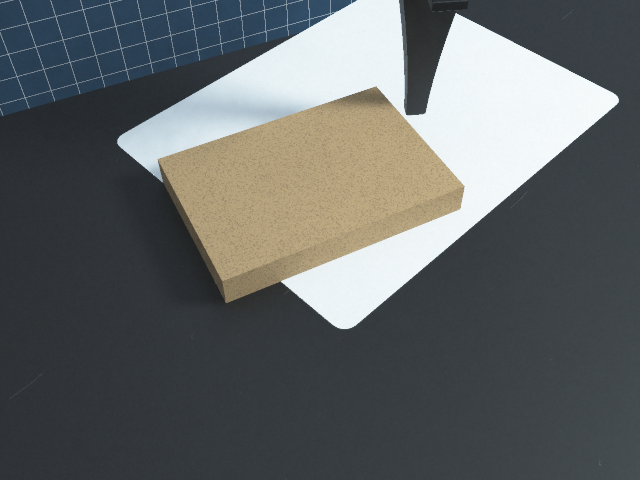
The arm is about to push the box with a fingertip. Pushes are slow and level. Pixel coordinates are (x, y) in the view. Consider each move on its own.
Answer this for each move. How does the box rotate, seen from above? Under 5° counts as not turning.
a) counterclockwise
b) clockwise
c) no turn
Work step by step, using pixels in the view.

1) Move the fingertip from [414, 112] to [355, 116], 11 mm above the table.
Center of mass: [308, 184]
Looking along the push, its line passes 61 mm right of the center of mass.
Pushing on the right turns it counterclockwise.
Answer: a

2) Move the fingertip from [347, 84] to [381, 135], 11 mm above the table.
Center of mass: [308, 184]
Looking along the push, its line passes 61 mm left of the center of mass.
Pushing on the left turns it clockwise.
Answer: b

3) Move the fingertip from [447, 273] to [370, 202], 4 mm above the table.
Center of mass: [308, 184]
Looking along the push, its line passes 25 mm right of the center of mass.
Pushing on the right turns it counterclockwise.
Answer: a

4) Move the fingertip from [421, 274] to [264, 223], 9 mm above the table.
Center of mass: [308, 184]
Looking along the push, its line passes 40 mm left of the center of mass.
Pushing on the left turns it clockwise.
Answer: b

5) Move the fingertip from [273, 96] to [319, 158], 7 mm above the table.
Center of mass: [308, 184]
Looking along the push, its line passes 18 mm left of the center of mass.
Pushing on the left turns it clockwise.
Answer: b

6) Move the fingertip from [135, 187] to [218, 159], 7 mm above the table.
Center of mass: [308, 184]
Looking along the push, its line passes 51 mm left of the center of mass.
Pushing on the left turns it clockwise.
Answer: b

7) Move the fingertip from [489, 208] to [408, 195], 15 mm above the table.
Center of mass: [308, 184]
The line of the push goes through the center of mass.
The fingertip meets that side 50° from head-on, so it slides along it, and the force ends up right of the center of mass.
That turns it counterclockwise.
Answer: a

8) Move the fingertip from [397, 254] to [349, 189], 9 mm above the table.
Center of mass: [308, 184]
Looking along the push, its line passes 21 mm right of the center of mass.
Pushing on the right turns it counterclockwise.
Answer: a
